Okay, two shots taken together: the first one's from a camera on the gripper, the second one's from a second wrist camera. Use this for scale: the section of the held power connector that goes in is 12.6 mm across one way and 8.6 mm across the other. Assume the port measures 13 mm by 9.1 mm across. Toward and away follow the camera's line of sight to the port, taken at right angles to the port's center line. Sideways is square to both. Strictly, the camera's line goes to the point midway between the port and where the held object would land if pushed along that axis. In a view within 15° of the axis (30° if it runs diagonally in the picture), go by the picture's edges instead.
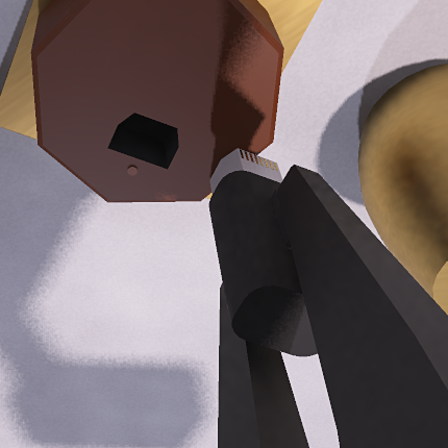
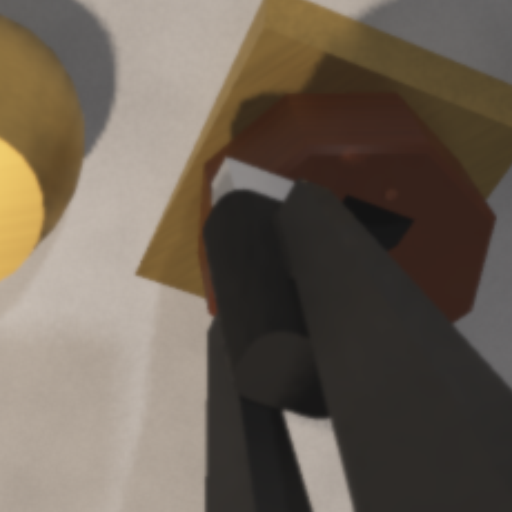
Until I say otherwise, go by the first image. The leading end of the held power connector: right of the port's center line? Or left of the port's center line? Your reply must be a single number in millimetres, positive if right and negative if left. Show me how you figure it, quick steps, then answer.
Tip at [247, 172], port at [146, 139]
Gap along the axis ≈ 0.2 mm
Pushed straight in, it lands at [247, 172]
Its miss has a component of 93.1 px right
Scale that way ≈ 5.09 px/mm
Offset = 93.1 / 5.09 = 18.3 mm
Answer: 18.3

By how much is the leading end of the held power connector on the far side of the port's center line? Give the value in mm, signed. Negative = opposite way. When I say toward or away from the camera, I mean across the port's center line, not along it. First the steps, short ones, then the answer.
The first image: tip at [247, 172], port at [146, 139]
The second image: tip at [248, 191], port at [366, 229]
Let g be the gap along the axis, d the offset away from the first image's camera, and s the offset to the right in the first image
s ≈ 18.3 mm
In the first image it looks 8.2 mm out along the axis: 0.47 g + 0.88 d - 0.11 s = 8.2
In the second image it looks -13.2 mm out along the axis: 0.57 g - 0.79 d - 0.23 s = -13.2
Solving: g = 0.2 mm, d = 11.5 mm
Answer: 11.5

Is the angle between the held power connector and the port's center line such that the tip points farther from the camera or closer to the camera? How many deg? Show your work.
If it were straight, the held power connector would be seen about 31° from end-on
It's seen about 31° from end-on
Its back end leans 31 - 31 = 0°
Answer: 0°

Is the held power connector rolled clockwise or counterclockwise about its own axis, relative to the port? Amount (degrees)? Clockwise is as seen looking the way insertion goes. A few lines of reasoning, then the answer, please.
Across its tip, its midline runs from [218, 162] to [274, 182]
Matched to the port, that would run from [218, 162] to [274, 182]
So it's rolled about 0°
Answer: 0°
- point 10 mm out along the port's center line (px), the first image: [148, 165]
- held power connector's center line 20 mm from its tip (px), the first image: [262, 227]
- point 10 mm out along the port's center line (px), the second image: [381, 262]
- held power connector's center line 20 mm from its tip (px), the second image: [268, 259]
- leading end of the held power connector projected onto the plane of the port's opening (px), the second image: [248, 190]
